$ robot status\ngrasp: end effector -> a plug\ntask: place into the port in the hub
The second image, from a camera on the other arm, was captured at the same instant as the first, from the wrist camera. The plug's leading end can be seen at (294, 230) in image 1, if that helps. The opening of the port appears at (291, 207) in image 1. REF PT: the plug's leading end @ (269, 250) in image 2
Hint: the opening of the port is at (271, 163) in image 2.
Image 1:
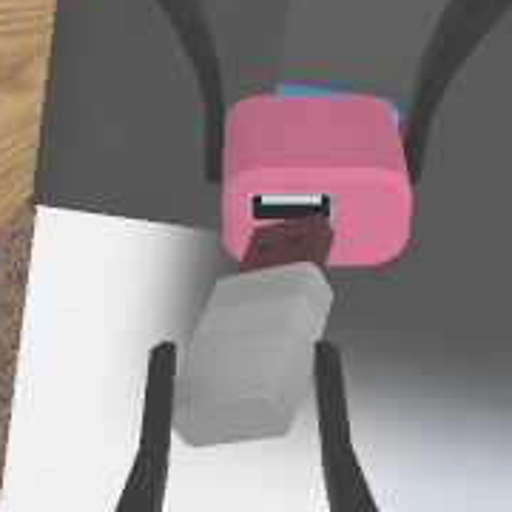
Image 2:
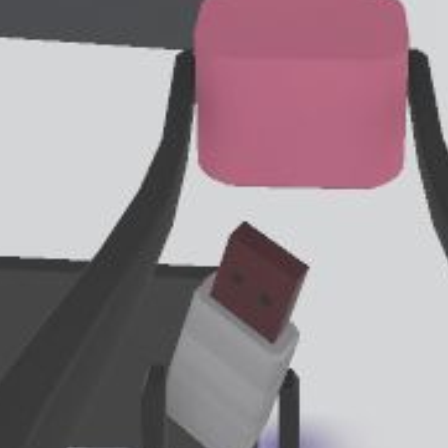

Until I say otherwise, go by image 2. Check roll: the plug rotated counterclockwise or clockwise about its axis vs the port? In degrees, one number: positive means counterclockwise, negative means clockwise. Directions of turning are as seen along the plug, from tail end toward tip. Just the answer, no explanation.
28

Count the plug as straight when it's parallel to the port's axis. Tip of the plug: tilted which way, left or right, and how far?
16° to the right

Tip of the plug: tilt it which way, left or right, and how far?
16° to the left

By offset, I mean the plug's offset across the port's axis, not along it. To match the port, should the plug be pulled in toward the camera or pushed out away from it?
Pushed out

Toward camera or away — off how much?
4.9 mm toward the camera.

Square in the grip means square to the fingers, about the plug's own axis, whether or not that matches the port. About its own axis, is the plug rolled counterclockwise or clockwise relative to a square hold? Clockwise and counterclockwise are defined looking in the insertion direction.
counterclockwise

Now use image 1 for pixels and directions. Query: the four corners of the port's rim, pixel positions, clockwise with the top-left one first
(252, 194), (331, 194), (329, 219), (252, 219)

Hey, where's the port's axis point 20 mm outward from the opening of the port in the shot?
(297, 297)

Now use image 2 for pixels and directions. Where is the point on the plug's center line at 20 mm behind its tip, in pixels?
(233, 351)

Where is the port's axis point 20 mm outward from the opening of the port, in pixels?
(272, 273)

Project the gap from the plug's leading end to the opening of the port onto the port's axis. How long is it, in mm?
11.2 mm

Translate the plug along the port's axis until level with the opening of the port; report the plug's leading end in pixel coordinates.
(269, 185)

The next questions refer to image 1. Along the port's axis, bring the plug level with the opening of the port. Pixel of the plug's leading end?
(291, 183)

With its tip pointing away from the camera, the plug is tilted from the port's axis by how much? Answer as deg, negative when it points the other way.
0
